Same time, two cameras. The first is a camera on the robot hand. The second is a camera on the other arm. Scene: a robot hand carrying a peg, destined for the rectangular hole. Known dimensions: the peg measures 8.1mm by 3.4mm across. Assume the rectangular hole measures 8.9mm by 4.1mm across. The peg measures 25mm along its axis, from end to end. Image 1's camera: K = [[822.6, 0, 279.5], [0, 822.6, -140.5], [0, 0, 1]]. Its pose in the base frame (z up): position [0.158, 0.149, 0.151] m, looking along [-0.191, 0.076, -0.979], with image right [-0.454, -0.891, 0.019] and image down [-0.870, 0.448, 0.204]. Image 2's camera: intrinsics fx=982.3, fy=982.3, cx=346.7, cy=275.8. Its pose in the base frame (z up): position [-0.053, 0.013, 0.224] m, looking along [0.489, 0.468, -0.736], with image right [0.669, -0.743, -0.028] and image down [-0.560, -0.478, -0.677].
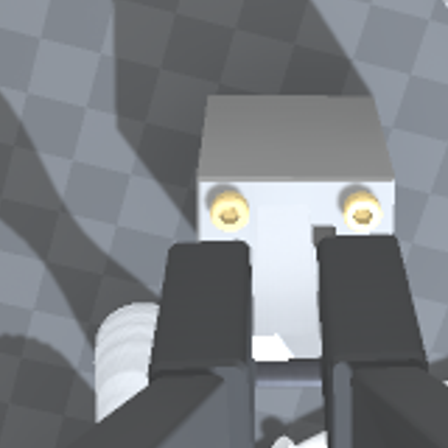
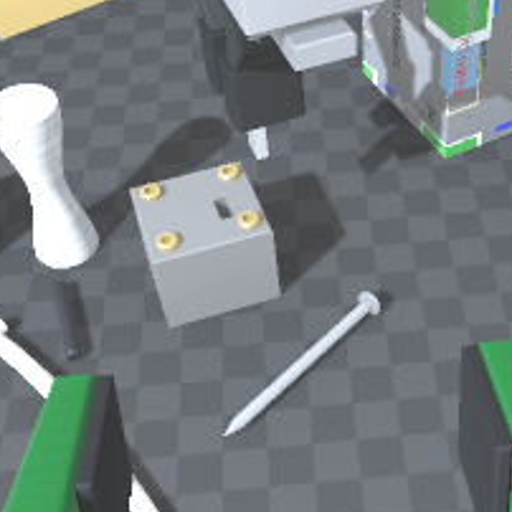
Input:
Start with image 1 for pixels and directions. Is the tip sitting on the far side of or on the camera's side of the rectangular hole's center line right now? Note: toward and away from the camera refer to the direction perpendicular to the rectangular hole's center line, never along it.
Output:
Camera's side
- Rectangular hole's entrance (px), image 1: x=310, y=236
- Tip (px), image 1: x=282, y=215
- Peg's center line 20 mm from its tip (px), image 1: x=286, y=316
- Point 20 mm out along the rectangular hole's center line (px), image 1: x=317, y=327
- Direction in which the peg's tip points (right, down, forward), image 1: [-0.02, -0.20, 0.98]
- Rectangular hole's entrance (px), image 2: x=223, y=208
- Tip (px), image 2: x=258, y=149
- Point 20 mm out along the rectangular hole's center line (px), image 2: x=214, y=155
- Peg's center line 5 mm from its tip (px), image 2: x=257, y=136
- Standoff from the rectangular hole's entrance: 13.7 mm
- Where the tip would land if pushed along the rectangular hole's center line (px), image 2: x=263, y=185
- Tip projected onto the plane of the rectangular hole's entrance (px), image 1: x=280, y=163
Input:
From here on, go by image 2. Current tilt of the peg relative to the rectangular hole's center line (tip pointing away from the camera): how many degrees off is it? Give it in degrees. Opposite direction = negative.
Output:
0
